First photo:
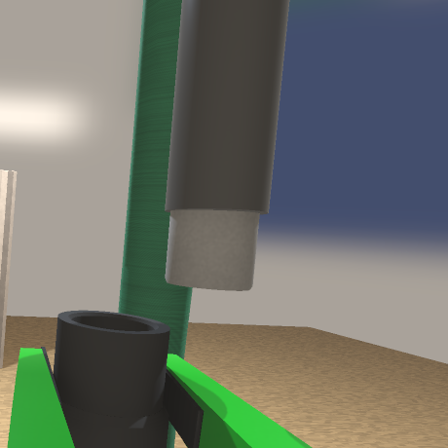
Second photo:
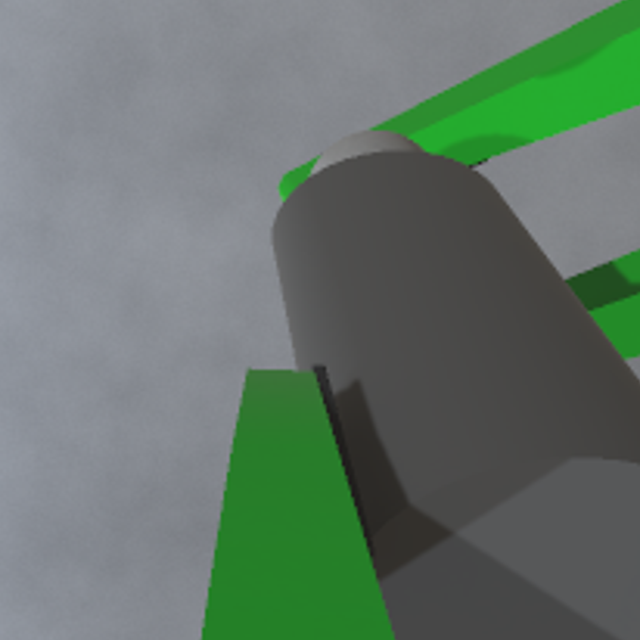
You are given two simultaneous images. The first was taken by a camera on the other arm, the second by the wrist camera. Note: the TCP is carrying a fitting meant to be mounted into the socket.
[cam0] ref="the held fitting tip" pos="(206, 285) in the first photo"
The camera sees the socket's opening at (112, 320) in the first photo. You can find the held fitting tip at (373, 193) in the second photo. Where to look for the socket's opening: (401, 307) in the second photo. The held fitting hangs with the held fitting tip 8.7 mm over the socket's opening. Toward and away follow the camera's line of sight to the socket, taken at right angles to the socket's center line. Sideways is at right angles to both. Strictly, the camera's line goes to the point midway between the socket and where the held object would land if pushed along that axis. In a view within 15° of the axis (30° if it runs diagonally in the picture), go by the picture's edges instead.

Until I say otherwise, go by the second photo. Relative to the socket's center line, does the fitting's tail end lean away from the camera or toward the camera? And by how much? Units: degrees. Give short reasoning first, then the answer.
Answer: If it were straight, the fitting would be seen about 17° from end-on
It's seen about 18° from end-on
Its tail end leans 18 - 17 = 1° away from the camera, so its tip points toward the camera
Answer: away, 1 degree
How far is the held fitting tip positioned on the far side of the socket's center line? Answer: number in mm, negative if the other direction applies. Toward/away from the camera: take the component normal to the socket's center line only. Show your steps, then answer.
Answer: The second photo: tip at (373, 193), socket at (401, 307)
The first photo: tip at (206, 285), socket at (112, 320)
Let g be the gap along the axis, d the offset away from the second photo's camera, and s the offset to the right in the second photo
s ≈ 2.8 mm
In the second photo it looks -13.6 mm out along the axis: 0.36 g + 0.93 d - 0.02 s = -13.6
In the first photo it looks 9.3 mm out along the axis: 0.98 g - 0.07 d - 0.17 s = 9.3
Solving: g = 8.7 mm, d = -17.9 mm
Answer: -17.9
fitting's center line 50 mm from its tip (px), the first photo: (230, 29)
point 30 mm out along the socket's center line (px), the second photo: (443, 401)
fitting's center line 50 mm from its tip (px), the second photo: (445, 354)
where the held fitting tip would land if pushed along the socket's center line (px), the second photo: (363, 175)
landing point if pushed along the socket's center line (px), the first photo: (202, 327)
